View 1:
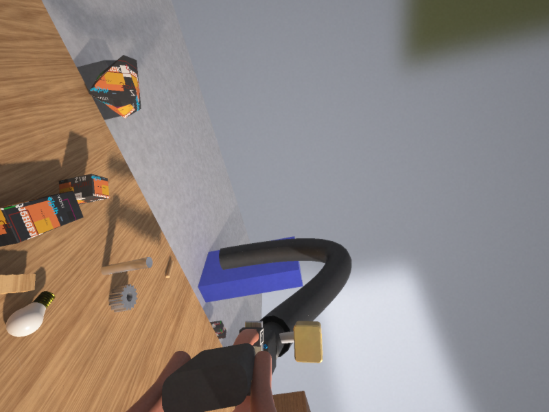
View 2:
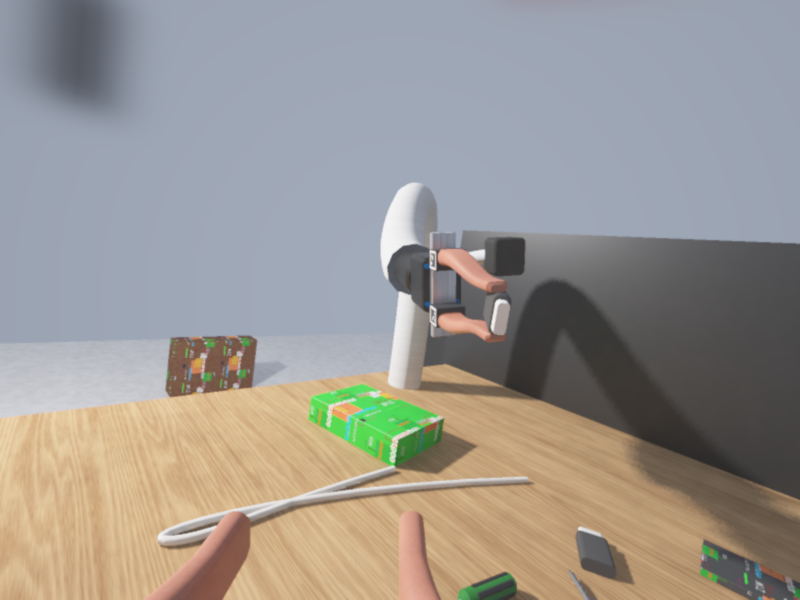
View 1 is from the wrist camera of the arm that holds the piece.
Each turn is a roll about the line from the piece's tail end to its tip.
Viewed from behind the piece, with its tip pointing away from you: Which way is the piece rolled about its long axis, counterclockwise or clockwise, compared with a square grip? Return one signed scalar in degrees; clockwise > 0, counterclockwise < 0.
-9
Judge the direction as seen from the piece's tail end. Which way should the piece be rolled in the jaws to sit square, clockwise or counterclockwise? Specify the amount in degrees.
Clockwise, 9°
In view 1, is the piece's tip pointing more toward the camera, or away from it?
Away
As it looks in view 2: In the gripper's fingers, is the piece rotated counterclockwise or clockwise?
Clockwise
